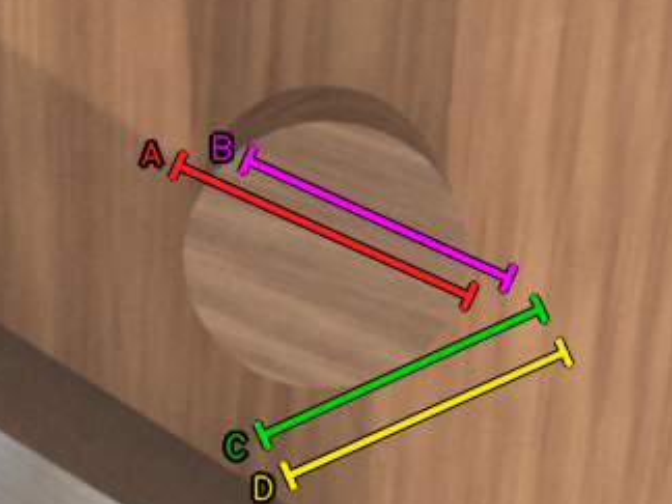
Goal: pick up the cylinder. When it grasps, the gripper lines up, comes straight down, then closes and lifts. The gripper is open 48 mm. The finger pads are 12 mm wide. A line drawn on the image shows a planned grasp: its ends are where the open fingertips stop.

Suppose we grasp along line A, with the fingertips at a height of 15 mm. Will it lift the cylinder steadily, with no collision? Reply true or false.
true
